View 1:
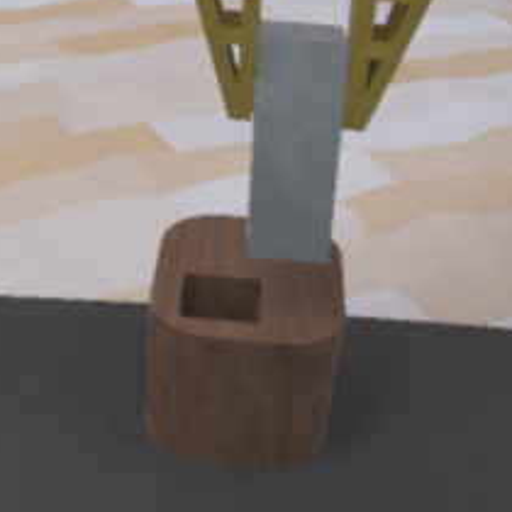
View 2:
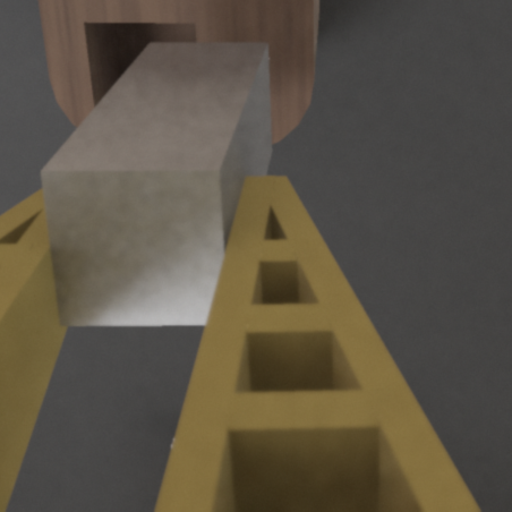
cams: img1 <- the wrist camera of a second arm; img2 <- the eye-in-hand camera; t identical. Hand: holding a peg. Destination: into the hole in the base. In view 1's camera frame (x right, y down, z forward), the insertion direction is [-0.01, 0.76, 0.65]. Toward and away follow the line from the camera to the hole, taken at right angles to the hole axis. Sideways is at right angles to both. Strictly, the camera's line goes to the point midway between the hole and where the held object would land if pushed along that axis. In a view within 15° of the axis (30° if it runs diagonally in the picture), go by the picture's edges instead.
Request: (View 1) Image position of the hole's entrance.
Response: (220, 297)
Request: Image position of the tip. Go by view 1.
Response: (286, 243)
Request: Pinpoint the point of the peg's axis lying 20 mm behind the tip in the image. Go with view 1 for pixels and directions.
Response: (294, 136)
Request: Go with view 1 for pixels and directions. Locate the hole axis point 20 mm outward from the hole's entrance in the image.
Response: (228, 201)
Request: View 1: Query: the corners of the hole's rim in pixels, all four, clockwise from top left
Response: (184, 272), (261, 279), (259, 324), (176, 316)
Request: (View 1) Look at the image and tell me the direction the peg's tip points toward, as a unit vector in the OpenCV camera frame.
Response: [0.00, 0.83, 0.55]
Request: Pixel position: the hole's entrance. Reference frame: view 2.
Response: (144, 73)
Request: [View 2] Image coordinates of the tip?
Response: (212, 98)
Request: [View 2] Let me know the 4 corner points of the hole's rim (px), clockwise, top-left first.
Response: (83, 22), (195, 23), (201, 121), (95, 120)
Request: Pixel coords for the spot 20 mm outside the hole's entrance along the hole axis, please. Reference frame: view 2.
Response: (109, 144)
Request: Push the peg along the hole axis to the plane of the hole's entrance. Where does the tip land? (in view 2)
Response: (223, 60)
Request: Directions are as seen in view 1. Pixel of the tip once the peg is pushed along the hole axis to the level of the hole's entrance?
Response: (279, 297)
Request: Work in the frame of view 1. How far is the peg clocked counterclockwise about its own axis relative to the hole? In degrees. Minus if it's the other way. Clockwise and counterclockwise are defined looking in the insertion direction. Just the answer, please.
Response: 1
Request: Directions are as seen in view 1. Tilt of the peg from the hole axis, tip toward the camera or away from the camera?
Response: toward
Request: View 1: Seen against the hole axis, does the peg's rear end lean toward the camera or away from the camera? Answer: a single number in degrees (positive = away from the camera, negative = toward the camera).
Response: 7
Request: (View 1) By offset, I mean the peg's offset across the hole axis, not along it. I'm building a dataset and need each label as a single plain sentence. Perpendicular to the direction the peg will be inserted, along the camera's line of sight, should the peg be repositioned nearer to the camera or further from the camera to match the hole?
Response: It should be repositioned nearer to the camera.
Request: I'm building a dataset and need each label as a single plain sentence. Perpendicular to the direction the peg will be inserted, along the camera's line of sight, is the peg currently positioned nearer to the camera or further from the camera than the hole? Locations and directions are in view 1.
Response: It is positioned further from the camera.
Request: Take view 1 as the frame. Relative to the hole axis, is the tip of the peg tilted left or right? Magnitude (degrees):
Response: right, 1°
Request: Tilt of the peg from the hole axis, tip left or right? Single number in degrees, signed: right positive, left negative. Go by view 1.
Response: 1
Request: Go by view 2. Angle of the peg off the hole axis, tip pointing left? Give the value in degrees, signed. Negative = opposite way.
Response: -4
